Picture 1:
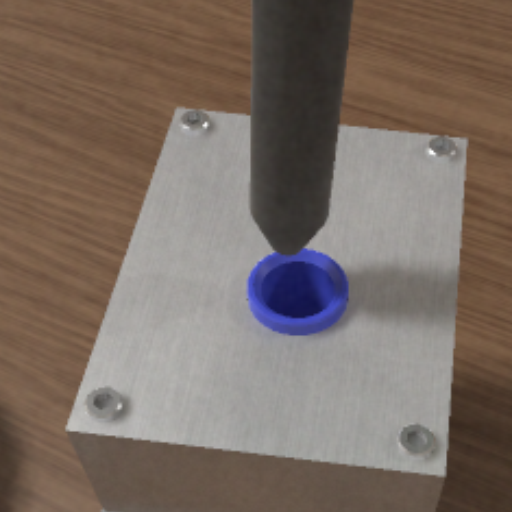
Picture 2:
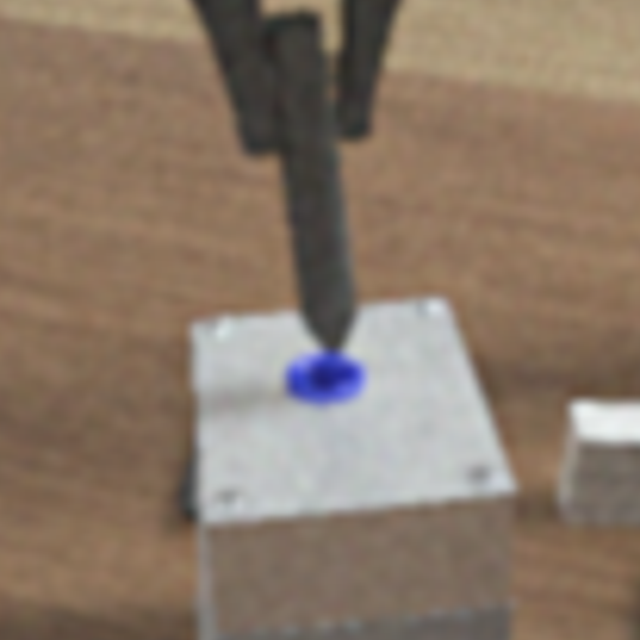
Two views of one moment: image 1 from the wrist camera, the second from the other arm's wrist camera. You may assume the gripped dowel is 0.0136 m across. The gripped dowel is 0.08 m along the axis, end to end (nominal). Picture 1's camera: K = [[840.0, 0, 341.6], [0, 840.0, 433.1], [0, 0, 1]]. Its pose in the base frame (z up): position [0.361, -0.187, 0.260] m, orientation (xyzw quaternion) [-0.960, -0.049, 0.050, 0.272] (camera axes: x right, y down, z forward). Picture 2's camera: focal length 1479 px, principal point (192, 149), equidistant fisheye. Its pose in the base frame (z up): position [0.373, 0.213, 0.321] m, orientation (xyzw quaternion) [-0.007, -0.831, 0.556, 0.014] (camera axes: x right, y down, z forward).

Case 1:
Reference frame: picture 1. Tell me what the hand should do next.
Swing the gripped dowel's back end 4° left, pivoting on its tip. Shift the gripped dowel 1.7 mm right and 2.8 mm to the near side. Then slide it straight in.
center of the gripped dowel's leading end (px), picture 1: (287, 243)
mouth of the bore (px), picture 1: (297, 284)
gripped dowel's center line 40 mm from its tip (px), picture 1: (300, 37)
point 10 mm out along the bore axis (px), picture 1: (297, 246)
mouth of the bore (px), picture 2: (324, 372)
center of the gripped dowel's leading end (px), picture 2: (333, 347)
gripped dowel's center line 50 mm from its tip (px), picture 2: (308, 151)
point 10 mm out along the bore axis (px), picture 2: (322, 335)
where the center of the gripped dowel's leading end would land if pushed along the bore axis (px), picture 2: (334, 376)
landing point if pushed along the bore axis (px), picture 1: (288, 273)
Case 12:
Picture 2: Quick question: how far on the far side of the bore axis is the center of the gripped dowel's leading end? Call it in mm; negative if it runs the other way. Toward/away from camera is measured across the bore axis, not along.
-2.3
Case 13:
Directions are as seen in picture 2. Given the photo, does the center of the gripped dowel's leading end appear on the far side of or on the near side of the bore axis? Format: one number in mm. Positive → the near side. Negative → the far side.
2.3
